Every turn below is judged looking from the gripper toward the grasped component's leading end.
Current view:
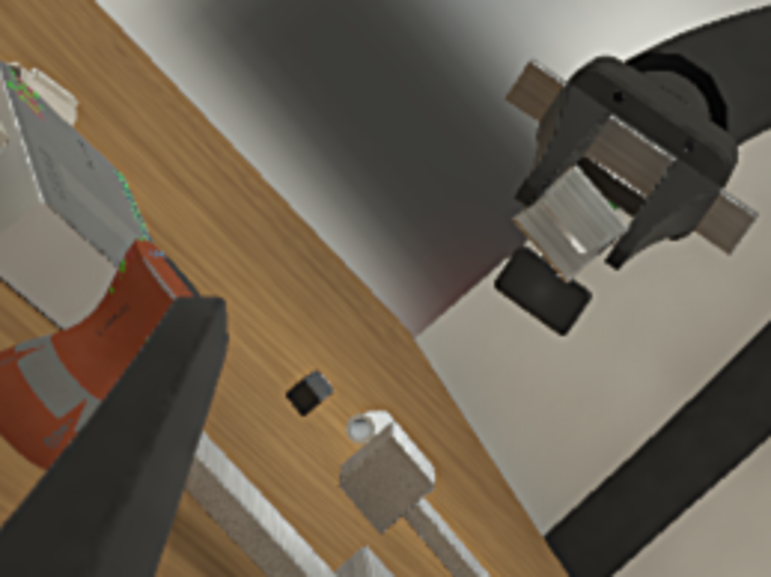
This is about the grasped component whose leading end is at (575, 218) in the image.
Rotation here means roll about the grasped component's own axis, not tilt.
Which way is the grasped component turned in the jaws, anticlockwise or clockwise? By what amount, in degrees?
14° anticlockwise
